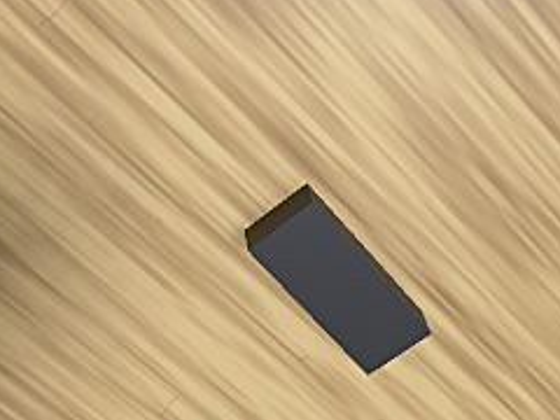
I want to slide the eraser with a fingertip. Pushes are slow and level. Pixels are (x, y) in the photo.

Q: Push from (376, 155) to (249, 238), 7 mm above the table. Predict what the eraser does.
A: It slides, and turns counterclockwise by about 40° (seen from above).
